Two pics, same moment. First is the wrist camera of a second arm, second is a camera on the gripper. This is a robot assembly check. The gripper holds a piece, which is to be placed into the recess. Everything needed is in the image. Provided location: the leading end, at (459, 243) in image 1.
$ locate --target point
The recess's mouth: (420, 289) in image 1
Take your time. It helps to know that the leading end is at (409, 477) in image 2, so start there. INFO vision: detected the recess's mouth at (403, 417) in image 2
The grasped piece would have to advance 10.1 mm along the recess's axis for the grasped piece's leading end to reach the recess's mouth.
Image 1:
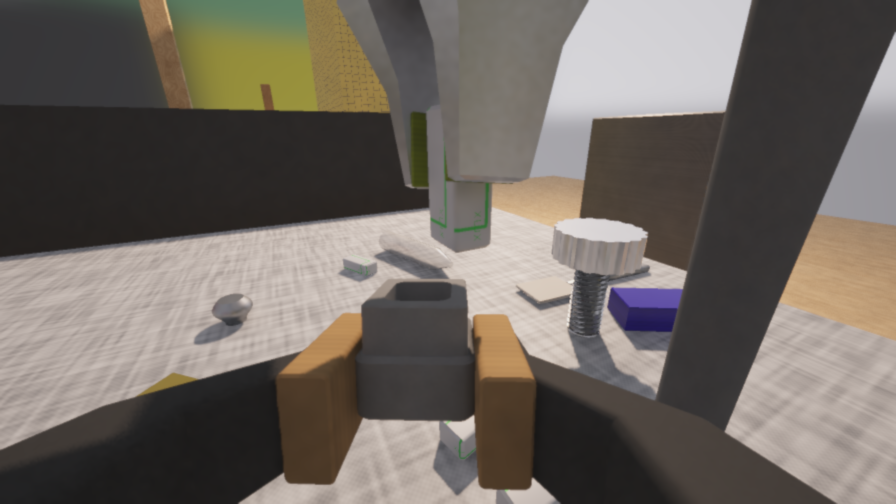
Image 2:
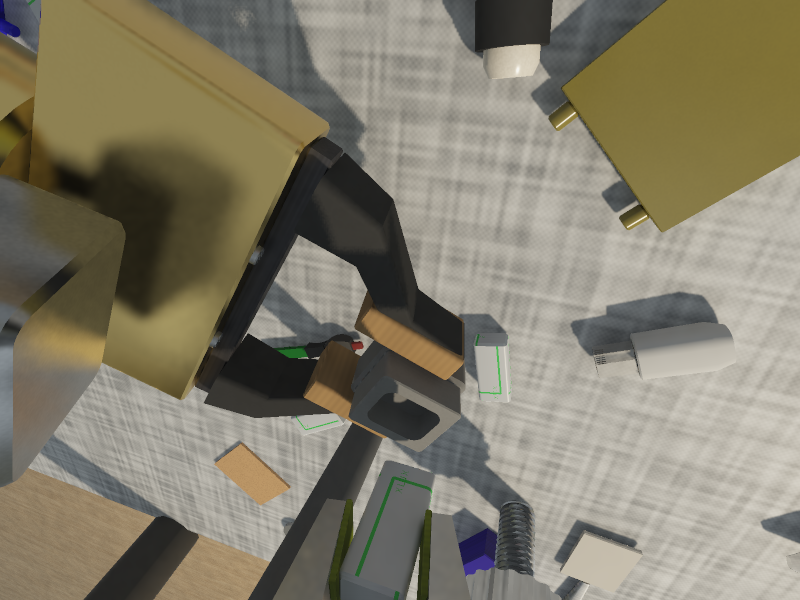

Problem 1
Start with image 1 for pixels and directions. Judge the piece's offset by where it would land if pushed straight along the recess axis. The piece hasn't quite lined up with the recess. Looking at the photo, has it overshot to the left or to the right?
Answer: It has overshot to the right.
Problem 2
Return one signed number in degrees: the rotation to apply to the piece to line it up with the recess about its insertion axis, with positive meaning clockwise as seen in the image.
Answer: 29.2
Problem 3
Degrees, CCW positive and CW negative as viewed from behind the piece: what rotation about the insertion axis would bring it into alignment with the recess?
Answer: -29.2°
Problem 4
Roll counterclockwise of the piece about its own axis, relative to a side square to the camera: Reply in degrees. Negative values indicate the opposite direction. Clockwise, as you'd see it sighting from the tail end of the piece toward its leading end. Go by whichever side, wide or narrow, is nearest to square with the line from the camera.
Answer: 29.2
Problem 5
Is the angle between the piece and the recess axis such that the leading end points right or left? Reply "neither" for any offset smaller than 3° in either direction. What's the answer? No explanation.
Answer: neither
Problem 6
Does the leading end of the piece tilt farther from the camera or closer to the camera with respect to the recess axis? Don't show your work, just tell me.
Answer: farther
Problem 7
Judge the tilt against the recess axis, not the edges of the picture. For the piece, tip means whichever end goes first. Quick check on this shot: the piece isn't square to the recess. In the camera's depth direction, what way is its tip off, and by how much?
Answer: Away from the camera, 12.6°
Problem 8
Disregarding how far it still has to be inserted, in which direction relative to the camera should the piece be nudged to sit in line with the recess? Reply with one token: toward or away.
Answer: toward
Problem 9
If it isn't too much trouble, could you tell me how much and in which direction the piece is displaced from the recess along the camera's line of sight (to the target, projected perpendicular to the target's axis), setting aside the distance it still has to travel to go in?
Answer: 8 mm away from the camera
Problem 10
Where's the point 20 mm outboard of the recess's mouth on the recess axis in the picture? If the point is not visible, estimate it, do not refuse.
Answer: (419, 203)
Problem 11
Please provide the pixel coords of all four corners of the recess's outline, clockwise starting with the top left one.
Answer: (397, 281), (452, 281), (450, 301), (381, 300)
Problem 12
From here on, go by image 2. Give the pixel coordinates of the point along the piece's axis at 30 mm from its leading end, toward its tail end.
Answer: (372, 588)
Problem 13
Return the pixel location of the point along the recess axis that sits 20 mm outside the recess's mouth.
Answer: (394, 483)
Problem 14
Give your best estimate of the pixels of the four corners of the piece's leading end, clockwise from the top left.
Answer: (388, 459), (433, 473), (429, 494), (386, 481)
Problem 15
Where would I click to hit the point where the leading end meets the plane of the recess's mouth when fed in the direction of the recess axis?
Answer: (412, 446)
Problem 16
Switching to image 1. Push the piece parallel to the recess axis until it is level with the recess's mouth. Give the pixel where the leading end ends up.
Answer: (459, 281)
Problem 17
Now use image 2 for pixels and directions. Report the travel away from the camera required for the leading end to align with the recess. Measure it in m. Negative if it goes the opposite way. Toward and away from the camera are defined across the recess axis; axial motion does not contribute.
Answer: -0.012
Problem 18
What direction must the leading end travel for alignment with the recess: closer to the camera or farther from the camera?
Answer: closer
